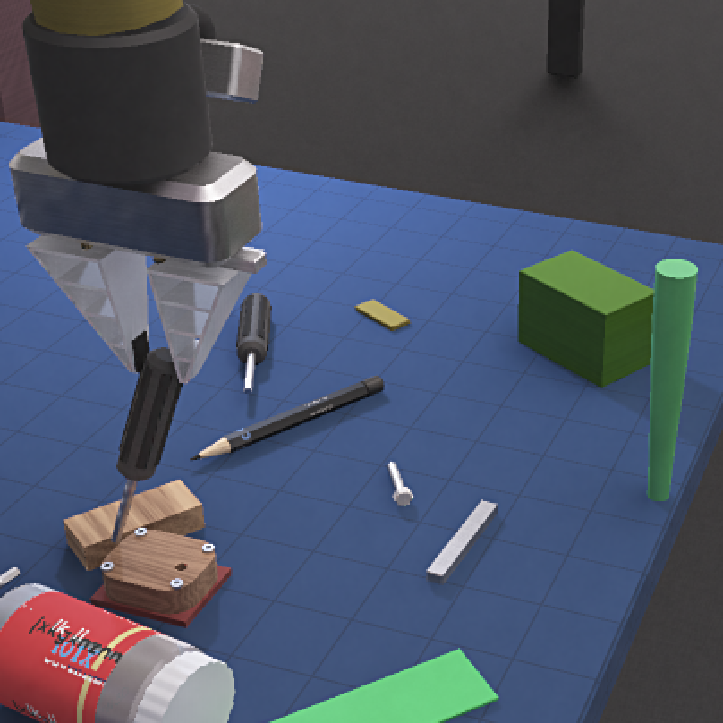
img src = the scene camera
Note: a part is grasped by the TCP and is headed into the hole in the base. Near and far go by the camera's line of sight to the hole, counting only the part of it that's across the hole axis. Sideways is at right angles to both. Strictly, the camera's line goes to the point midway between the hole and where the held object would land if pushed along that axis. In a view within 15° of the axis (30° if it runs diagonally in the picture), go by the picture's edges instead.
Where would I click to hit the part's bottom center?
[115, 540]
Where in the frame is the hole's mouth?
[180, 566]
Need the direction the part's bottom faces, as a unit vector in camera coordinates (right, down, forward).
[-0.37, 0.82, 0.43]
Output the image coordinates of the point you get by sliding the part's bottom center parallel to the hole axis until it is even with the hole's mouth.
[115, 543]
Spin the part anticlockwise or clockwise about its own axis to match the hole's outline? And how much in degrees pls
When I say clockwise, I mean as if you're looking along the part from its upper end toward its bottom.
Unclear from this view: somewhere between 46° clockwise and 18° anticlockwise. A closer look or another angle would help.
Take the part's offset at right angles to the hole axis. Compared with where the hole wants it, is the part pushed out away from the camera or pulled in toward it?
Pushed out
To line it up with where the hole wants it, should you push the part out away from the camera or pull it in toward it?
Pull in
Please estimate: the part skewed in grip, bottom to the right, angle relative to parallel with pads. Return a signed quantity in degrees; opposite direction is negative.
-17
